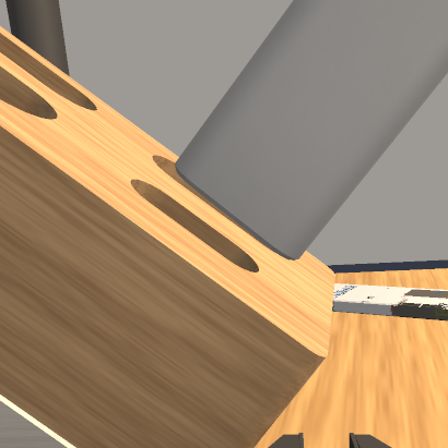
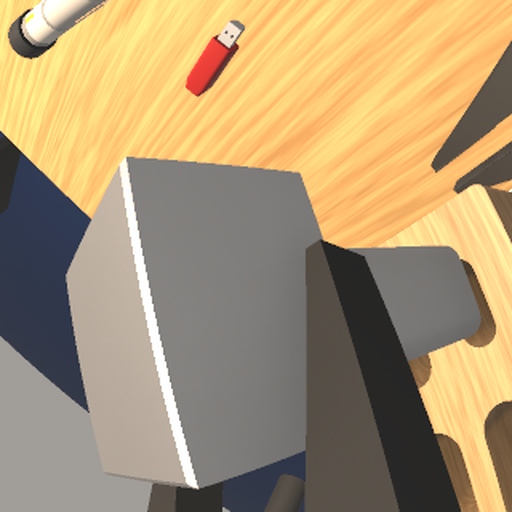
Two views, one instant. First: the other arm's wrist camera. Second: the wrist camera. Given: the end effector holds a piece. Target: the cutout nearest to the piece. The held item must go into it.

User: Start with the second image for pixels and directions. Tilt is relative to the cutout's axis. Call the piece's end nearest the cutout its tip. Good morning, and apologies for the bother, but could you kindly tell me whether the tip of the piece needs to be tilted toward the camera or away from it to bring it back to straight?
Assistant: Away
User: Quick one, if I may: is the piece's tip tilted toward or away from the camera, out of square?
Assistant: Toward
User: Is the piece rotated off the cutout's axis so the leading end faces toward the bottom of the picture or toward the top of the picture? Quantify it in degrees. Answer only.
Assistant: down, 1°
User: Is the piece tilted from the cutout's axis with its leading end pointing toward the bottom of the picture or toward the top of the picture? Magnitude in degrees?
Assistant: down, 1°
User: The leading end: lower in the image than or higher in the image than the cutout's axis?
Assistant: higher
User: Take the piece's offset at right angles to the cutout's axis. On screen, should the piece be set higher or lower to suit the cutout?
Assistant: lower
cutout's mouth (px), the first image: (196, 225)
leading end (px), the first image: (235, 214)
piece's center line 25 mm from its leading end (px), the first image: (296, 133)
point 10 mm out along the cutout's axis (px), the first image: (218, 193)
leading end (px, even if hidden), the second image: (454, 291)
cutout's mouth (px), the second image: (468, 303)
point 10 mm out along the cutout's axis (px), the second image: (458, 306)
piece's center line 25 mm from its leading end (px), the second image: (422, 297)
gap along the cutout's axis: 8.3 mm
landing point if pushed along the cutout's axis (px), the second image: (463, 288)
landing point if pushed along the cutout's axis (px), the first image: (216, 240)
